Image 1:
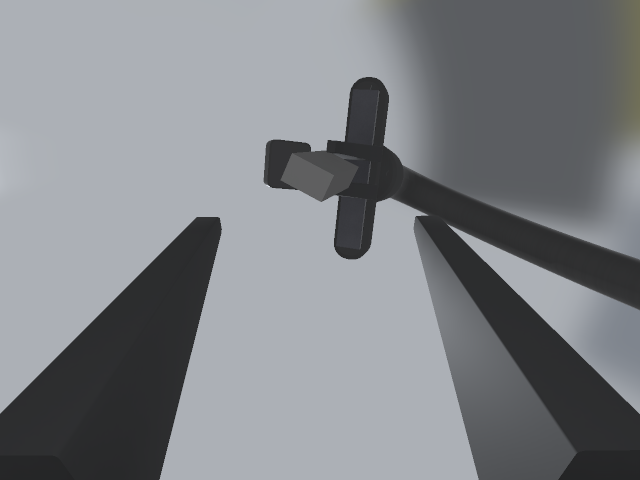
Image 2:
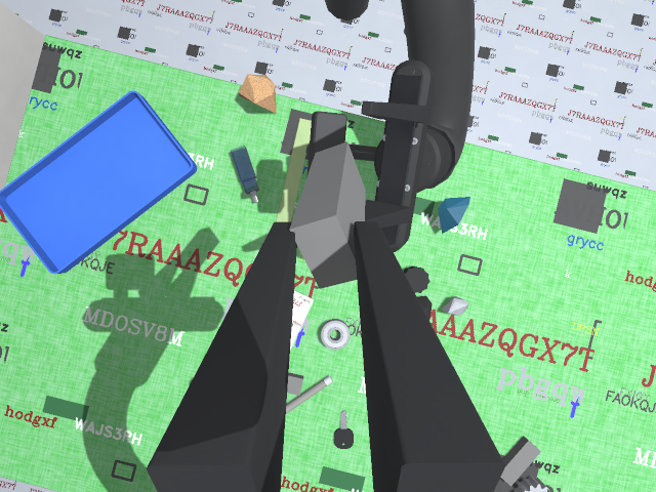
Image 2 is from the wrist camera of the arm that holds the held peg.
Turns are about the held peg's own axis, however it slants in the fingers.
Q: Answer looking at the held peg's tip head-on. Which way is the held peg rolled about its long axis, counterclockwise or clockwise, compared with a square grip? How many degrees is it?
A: Clockwise, 21°
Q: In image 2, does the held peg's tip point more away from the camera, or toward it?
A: Away
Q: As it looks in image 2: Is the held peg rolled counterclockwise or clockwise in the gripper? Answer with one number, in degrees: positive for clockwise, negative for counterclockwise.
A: -21
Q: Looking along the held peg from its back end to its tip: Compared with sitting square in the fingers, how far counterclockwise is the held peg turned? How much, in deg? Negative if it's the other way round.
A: +21
